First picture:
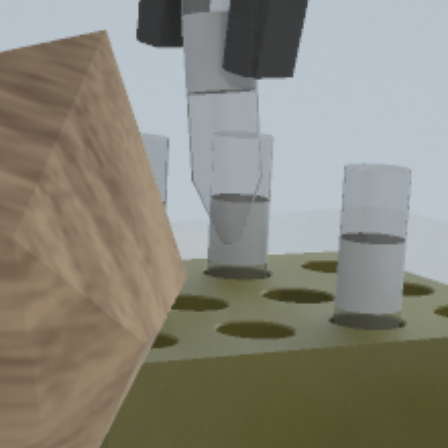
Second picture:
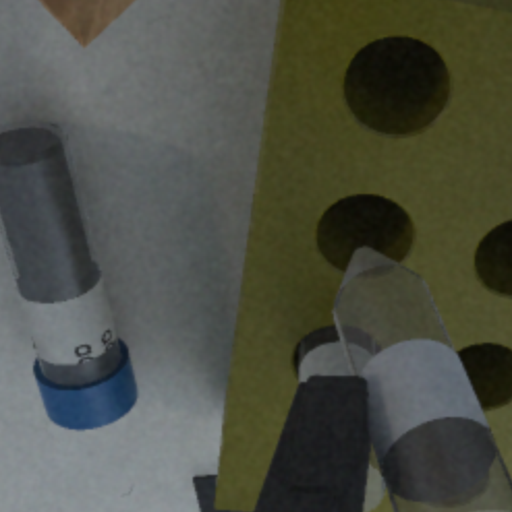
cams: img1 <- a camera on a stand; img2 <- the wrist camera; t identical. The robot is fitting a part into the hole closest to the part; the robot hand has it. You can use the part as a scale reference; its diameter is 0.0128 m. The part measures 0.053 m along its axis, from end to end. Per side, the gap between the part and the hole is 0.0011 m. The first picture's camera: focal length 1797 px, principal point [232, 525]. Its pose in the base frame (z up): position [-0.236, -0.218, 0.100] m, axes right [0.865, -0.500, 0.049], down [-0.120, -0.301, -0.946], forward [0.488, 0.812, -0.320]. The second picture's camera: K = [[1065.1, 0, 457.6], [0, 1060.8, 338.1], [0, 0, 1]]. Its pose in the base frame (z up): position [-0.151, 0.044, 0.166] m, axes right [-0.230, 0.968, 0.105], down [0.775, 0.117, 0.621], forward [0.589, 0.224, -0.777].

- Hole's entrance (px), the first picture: [255, 329]
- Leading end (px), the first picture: [230, 242]
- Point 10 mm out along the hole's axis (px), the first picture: [258, 276]
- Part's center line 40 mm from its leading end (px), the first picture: [217, 15]
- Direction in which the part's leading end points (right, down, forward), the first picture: [0.06, 0.98, 0.19]
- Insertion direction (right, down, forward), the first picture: [-0.05, 0.95, 0.32]
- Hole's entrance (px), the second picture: [365, 237]
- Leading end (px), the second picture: [363, 256]
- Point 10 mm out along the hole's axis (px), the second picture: [367, 274]
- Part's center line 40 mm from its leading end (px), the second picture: [439, 460]
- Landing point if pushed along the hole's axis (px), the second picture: [359, 192]
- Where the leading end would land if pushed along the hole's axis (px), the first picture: [226, 334]
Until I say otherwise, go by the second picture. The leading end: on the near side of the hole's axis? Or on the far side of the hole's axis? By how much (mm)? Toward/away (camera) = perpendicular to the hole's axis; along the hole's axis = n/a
Near side, 8.0 mm
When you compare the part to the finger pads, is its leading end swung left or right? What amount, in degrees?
Left, 17°
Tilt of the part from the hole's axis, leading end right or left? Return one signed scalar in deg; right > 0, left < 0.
-10
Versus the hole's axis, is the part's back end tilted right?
Yes
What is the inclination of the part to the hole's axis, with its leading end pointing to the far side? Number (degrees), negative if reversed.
-1
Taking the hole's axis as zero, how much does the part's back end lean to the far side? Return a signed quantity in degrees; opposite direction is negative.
1
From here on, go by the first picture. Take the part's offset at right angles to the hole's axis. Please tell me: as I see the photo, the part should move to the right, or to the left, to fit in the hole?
To the right
